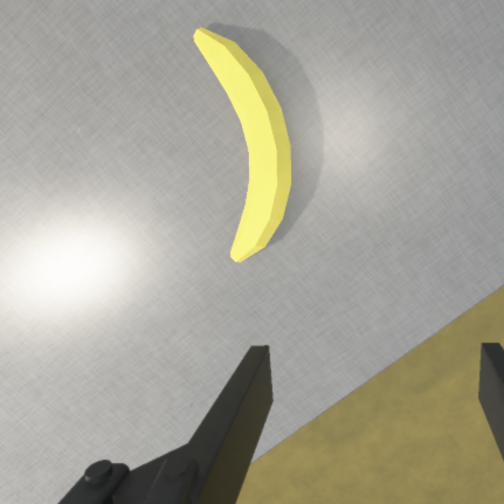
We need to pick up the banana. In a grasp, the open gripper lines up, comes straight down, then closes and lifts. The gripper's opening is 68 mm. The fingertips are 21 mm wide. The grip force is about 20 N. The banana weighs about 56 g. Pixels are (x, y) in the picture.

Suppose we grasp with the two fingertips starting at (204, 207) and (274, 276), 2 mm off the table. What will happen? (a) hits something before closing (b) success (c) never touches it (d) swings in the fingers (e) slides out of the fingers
b
